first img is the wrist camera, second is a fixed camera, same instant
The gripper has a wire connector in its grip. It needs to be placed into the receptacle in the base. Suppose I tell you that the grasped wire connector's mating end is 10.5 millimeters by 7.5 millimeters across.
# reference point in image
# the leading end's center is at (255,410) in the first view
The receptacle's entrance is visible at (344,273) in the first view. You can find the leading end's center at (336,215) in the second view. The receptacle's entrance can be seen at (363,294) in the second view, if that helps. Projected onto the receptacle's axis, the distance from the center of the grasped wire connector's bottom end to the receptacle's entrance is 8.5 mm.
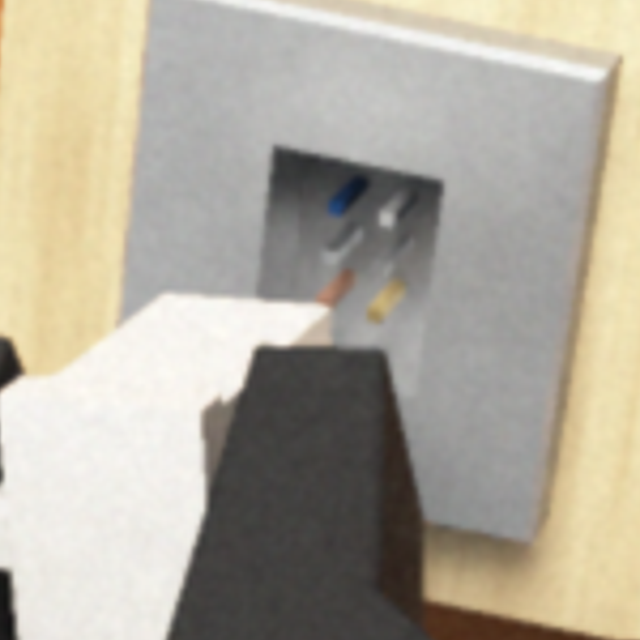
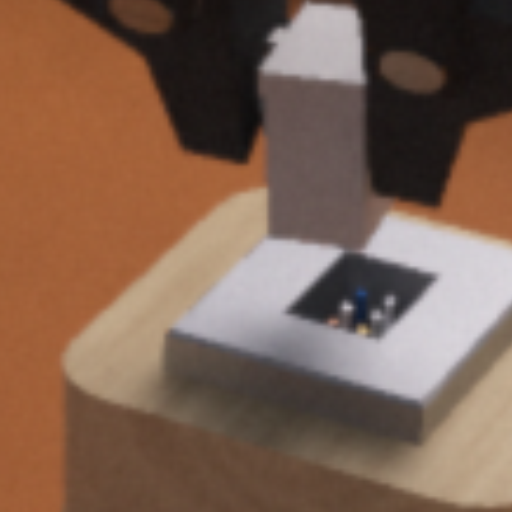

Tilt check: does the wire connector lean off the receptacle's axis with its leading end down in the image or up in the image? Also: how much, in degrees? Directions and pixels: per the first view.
down, 1°
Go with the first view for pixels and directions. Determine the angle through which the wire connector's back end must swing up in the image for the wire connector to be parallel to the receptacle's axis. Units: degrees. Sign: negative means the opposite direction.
-1
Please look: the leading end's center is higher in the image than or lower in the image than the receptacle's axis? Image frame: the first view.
lower
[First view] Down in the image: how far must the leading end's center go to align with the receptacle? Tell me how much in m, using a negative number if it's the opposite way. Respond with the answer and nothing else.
-0.003
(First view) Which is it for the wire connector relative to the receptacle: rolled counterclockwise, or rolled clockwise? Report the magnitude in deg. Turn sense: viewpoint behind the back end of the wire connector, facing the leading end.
counterclockwise, 9°
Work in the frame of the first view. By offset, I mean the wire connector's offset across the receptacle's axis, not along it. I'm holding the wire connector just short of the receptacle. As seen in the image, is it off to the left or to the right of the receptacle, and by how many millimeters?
To the left, 2 mm
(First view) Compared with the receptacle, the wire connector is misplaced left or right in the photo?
Left
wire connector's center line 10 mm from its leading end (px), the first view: (156,504)
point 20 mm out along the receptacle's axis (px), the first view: (185,445)
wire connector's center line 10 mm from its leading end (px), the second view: (335,94)
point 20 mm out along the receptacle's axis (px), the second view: (375,59)
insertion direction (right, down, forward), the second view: [-0.03, 0.83, 0.55]
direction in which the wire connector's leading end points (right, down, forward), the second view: [0.02, 0.85, 0.53]
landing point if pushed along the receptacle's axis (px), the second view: (331,312)
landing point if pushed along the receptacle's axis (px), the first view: (317,341)
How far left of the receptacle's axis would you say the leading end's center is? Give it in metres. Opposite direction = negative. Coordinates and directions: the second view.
+0.002
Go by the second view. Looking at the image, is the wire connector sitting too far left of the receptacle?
Yes
